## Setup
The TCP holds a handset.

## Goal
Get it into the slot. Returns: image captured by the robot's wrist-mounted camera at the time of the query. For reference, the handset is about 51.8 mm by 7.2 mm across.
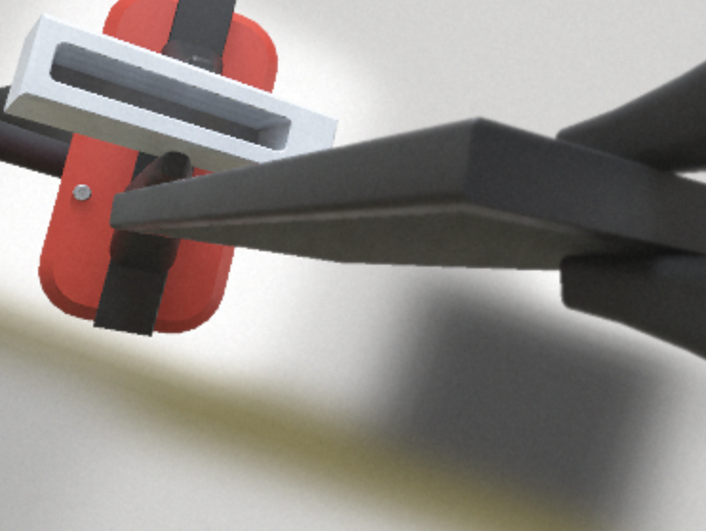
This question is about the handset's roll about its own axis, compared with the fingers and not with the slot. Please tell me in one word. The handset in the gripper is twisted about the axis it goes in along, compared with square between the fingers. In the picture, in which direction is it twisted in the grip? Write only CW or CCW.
CW

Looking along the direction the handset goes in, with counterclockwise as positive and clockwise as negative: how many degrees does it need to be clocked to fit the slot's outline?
-5°

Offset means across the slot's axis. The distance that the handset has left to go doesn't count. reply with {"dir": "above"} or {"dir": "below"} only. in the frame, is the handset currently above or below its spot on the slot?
{"dir": "below"}
